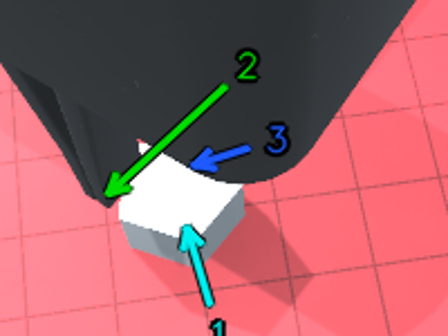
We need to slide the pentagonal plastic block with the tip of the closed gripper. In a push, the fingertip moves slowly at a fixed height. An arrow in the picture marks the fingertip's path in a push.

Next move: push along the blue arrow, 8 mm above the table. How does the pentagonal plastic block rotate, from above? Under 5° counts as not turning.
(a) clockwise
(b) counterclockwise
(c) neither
b
